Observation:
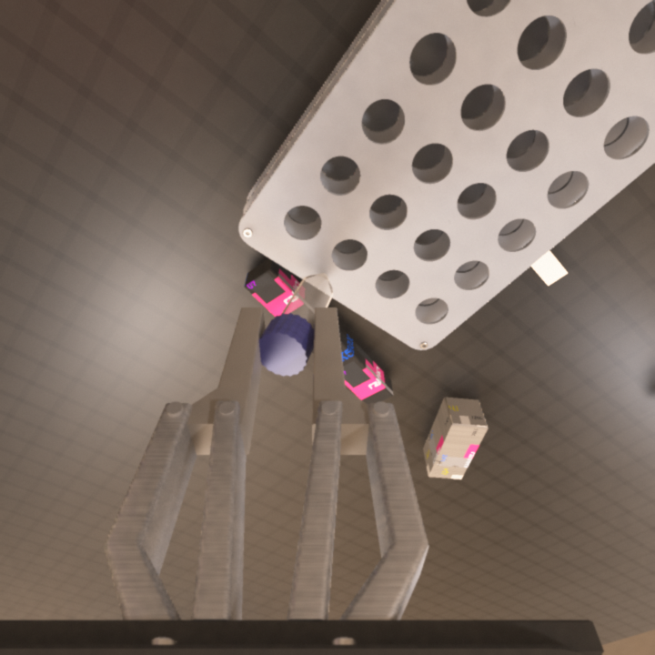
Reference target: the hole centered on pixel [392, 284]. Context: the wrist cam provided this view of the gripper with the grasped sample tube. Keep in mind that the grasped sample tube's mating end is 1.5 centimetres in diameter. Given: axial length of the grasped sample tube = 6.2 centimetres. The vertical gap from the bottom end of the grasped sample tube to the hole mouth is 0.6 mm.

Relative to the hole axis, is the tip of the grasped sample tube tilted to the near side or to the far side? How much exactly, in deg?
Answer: far side, 7 degrees

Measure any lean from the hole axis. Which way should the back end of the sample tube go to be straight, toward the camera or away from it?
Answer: Away from the camera, by 7°.

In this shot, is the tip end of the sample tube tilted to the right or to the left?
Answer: It's tilted to the right.

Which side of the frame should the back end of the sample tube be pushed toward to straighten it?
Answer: Right

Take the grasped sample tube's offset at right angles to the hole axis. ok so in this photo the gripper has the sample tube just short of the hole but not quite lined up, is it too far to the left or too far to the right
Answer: too far to the left

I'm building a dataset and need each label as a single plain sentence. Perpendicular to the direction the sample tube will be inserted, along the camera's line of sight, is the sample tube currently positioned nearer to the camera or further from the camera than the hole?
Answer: It is positioned nearer to the camera.

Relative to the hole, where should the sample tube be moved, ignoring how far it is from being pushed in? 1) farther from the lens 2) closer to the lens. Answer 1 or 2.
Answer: 1

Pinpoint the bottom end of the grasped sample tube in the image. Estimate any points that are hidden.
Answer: (323, 276)

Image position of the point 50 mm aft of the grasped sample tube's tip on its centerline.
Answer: (291, 336)

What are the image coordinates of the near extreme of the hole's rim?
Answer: (391, 270)

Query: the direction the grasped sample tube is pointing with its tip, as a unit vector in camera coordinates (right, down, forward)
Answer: [0.24, -0.53, 0.81]

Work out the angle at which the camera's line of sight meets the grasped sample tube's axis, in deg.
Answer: 30 degrees

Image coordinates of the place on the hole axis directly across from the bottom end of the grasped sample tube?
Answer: (392, 285)

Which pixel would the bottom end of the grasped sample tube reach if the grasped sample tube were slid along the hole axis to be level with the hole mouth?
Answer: (323, 276)

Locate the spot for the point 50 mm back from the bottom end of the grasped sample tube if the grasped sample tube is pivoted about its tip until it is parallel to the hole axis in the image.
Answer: (323, 349)
